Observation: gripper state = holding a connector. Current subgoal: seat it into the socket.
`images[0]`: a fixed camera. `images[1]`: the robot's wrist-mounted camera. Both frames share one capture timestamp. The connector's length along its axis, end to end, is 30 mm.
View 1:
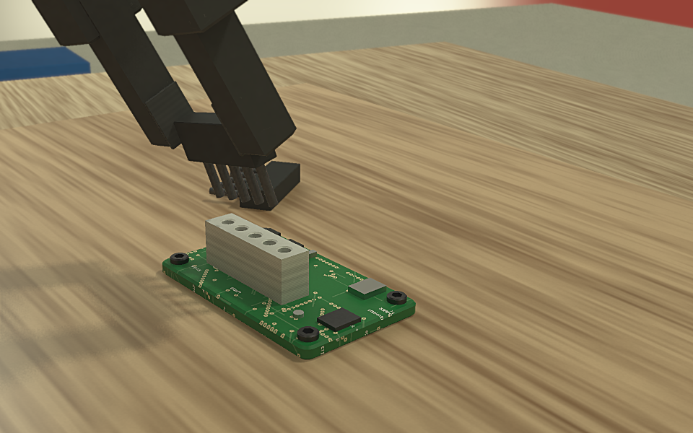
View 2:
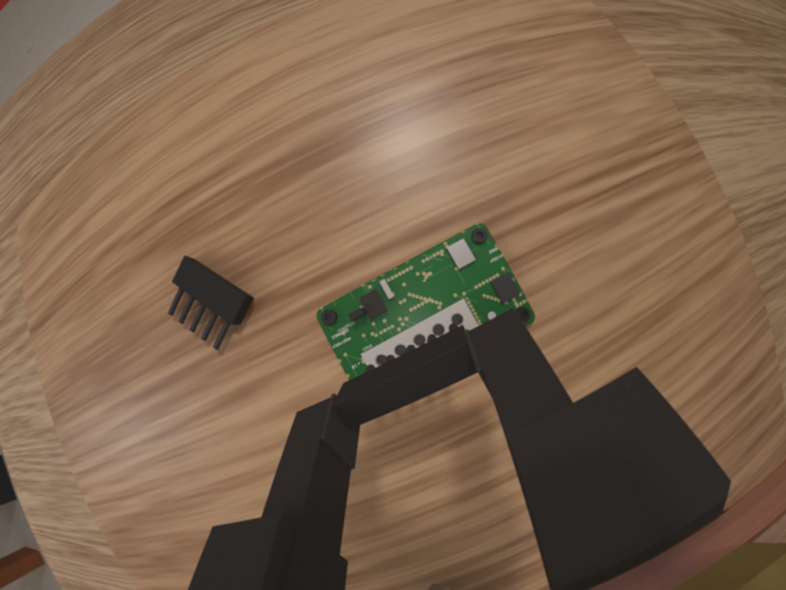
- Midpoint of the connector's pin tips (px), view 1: [246, 200]
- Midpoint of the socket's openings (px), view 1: [255, 234]
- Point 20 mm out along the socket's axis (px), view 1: [253, 179]
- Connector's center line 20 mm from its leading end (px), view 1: [226, 146]
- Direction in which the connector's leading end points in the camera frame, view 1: [0.29, 0.88, 0.37]
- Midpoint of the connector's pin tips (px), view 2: [411, 348]
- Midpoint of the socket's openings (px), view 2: [419, 340]
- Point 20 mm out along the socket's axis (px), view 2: [420, 343]
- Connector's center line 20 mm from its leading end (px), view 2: [406, 374]
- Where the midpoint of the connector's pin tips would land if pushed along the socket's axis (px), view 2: [411, 346]
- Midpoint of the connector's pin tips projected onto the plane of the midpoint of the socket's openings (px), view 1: [246, 231]
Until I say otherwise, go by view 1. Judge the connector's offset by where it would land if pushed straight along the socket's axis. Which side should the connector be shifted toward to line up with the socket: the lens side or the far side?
the lens side
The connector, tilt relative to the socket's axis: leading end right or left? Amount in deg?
Right, 18°
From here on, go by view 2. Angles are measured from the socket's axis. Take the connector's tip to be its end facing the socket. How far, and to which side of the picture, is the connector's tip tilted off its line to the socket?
3° to the right
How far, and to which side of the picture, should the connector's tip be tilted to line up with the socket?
3° to the left
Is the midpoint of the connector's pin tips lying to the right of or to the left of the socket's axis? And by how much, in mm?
Left, 3.1 mm
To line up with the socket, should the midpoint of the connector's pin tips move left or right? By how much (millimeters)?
Right, 3.1 mm
